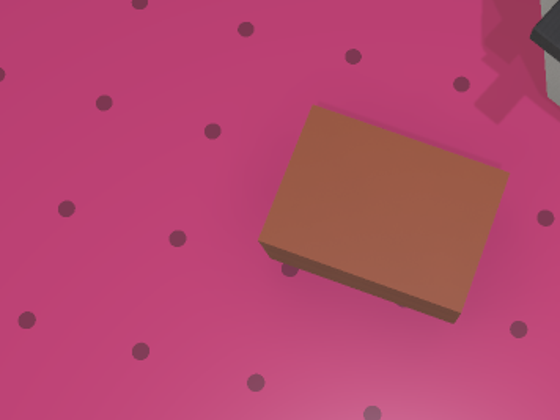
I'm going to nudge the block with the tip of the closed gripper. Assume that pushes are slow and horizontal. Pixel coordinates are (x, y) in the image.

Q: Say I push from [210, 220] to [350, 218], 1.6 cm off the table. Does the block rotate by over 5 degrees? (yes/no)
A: no
